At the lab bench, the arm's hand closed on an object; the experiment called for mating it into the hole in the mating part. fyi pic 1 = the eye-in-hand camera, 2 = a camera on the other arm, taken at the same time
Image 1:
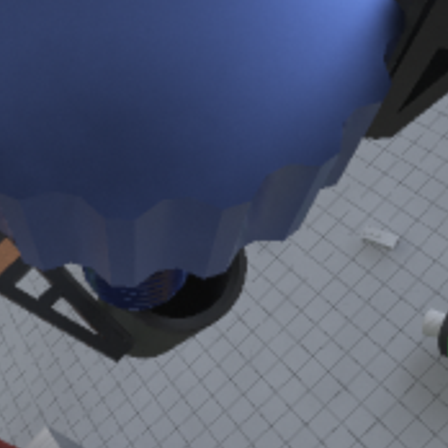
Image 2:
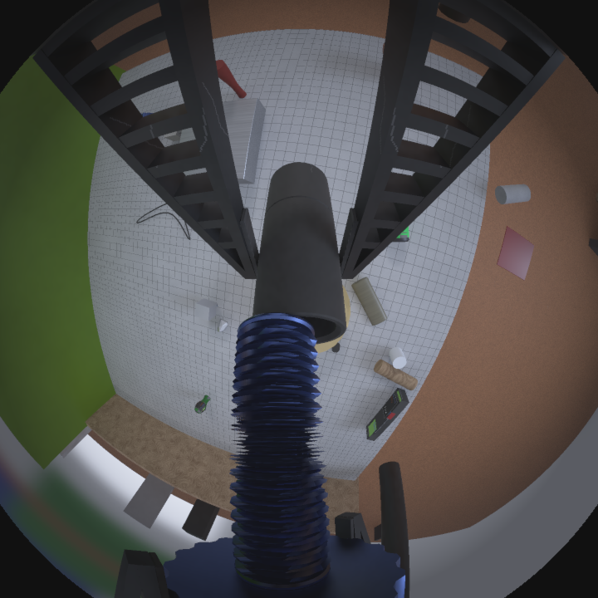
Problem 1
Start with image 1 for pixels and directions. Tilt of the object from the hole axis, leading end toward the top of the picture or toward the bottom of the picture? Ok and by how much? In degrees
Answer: 8 degrees down
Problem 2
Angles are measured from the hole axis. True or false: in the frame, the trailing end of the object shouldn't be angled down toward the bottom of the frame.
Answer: False
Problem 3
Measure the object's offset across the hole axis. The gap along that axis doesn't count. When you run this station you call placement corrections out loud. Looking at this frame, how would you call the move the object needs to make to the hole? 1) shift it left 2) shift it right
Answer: 2
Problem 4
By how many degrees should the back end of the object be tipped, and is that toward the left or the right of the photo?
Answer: 5°, toward the right.
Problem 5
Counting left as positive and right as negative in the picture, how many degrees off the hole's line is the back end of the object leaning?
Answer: 5°
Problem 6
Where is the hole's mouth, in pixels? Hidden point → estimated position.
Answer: [177, 261]
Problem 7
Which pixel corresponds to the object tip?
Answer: [135, 259]
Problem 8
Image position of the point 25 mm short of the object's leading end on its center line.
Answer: [135, 199]
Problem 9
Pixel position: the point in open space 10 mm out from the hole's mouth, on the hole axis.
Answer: [186, 249]
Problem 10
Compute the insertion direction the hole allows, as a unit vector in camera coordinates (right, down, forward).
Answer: [-0.11, 0.29, 0.95]
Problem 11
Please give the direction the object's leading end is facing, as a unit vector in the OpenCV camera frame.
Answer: [-0.03, 0.43, 0.90]
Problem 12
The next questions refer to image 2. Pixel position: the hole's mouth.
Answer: [299, 333]
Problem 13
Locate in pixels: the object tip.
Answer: [276, 332]
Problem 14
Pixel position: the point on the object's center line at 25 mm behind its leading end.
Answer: [276, 434]
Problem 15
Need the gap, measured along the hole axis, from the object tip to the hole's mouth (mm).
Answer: 2
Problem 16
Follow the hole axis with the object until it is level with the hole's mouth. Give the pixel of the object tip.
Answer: [276, 326]
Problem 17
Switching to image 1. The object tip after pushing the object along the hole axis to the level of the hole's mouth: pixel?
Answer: [134, 261]
